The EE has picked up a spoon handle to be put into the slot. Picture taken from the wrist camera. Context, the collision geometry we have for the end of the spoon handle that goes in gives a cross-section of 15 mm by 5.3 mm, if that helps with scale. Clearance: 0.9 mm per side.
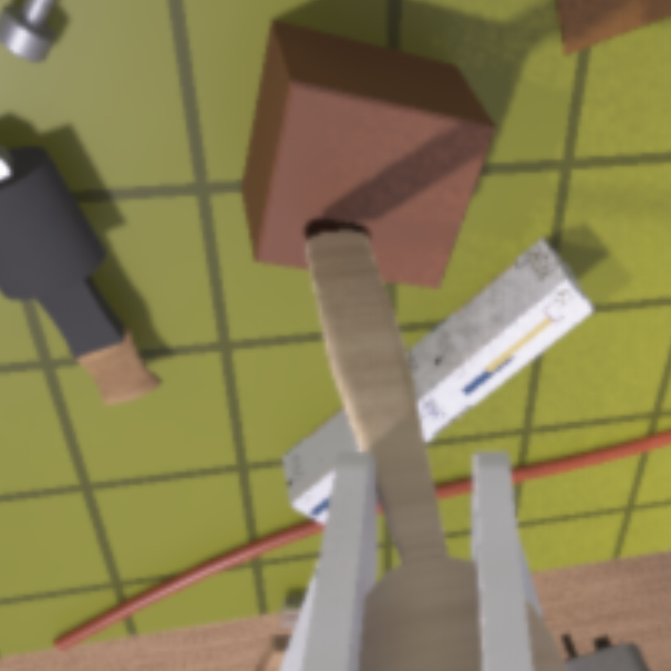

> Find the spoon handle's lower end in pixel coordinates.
(335, 238)
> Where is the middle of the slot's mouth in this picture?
(337, 234)
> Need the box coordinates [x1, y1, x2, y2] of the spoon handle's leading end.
[316, 230, 354, 245]
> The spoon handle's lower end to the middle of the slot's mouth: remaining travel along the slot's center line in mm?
7 mm
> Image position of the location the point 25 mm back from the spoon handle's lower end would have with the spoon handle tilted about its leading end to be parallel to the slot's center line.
(353, 297)
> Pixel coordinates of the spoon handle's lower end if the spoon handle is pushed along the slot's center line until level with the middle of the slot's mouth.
(330, 223)
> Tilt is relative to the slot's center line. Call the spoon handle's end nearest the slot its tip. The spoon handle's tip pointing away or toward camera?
away
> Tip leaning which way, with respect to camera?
Away from the camera.
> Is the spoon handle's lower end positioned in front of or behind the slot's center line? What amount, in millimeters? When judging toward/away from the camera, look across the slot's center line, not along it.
3 mm in front
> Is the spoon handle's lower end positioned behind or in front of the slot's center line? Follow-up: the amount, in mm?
3 mm in front
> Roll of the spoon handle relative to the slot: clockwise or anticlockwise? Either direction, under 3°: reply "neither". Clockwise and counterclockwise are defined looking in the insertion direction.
anticlockwise
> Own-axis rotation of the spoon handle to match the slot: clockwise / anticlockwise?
clockwise
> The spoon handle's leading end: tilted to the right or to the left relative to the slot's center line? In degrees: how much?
1° right
